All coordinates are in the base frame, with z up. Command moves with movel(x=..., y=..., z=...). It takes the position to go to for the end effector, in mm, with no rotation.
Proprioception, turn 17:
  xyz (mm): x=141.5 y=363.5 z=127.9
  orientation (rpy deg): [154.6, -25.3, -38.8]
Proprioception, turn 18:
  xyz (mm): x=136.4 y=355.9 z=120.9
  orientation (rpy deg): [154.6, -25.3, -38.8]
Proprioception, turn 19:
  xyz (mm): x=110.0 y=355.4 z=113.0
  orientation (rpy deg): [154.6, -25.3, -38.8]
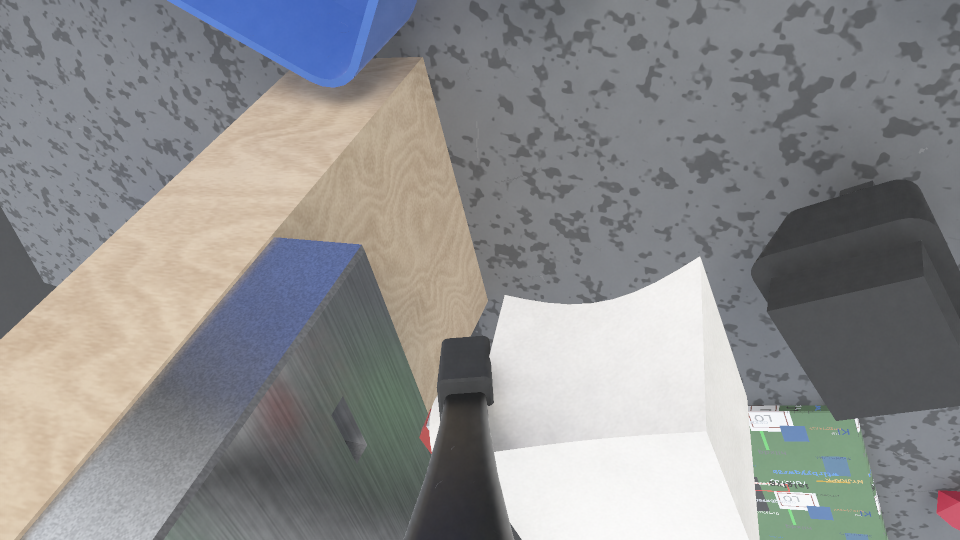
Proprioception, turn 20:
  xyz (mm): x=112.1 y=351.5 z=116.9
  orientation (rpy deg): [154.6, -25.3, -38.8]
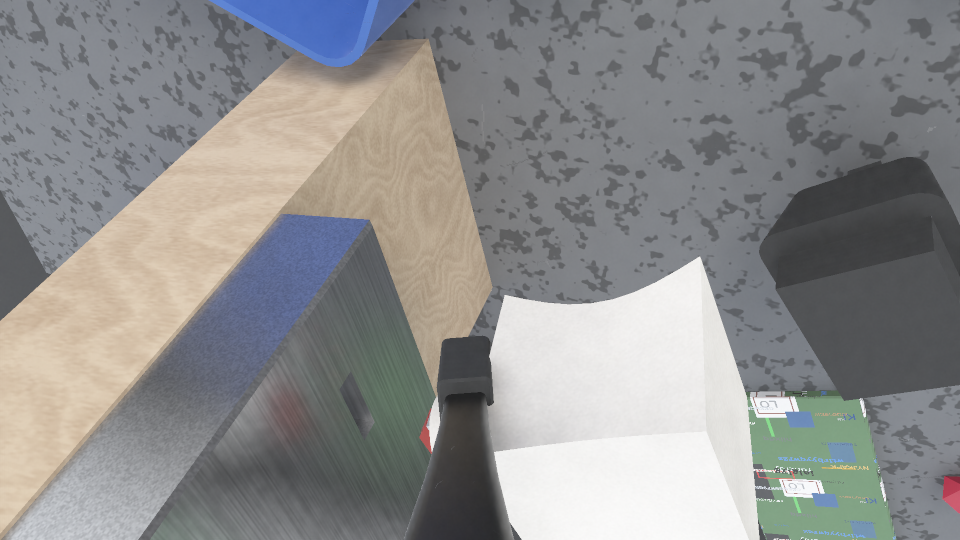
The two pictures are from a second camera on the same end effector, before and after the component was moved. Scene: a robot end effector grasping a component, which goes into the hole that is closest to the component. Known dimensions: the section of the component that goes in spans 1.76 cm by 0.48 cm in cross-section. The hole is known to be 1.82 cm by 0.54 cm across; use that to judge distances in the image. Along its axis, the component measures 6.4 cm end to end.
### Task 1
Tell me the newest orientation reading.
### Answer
[154.6, -25.3, -38.8]
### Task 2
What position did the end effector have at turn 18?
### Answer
x=136.4 y=355.9 z=120.9
